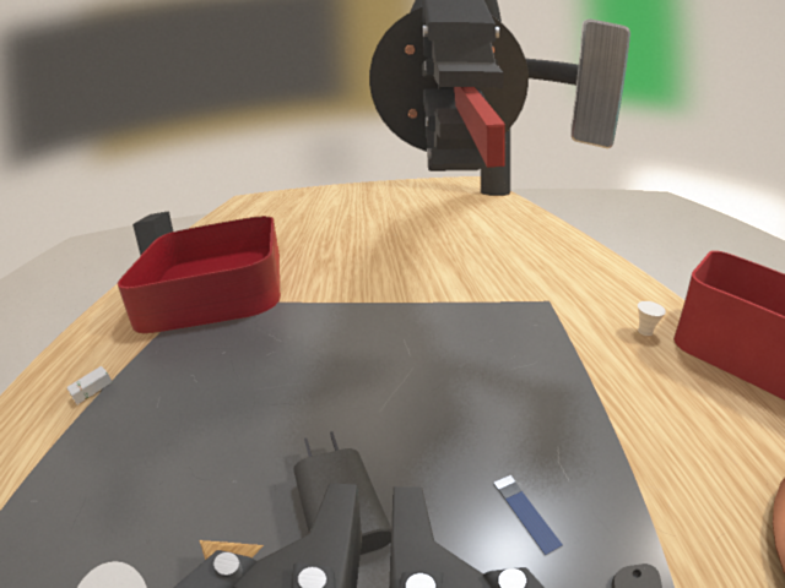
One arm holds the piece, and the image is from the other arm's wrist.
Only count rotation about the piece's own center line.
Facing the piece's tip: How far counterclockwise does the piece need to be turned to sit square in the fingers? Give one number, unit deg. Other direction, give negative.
-4.2

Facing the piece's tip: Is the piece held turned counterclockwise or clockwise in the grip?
counterclockwise
